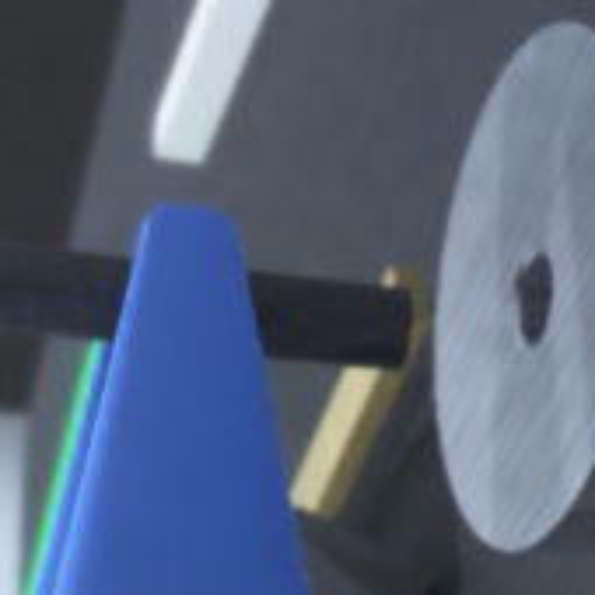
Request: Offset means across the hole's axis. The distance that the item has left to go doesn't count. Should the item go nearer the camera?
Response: Yes
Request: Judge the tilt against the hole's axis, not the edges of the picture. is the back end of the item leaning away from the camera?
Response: yes
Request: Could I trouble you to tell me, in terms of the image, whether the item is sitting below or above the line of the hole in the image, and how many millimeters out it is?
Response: Below, 3.3 mm
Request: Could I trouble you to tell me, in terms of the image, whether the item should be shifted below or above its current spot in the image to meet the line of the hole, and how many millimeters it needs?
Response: Above, 3.3 mm
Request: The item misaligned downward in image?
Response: Yes
